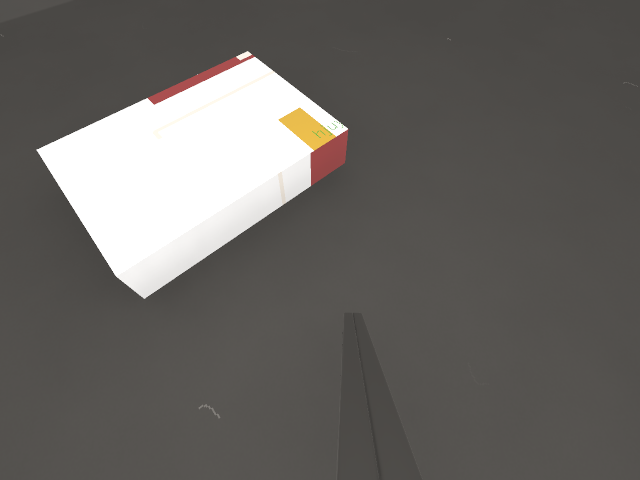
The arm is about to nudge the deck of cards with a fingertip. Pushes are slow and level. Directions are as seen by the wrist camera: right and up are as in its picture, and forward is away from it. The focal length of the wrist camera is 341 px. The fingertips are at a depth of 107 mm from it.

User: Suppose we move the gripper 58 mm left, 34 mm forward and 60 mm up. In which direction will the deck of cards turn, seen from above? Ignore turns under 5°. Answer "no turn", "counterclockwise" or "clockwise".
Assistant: no turn

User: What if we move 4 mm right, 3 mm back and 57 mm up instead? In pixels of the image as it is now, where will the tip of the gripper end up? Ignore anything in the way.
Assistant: [367, 132]
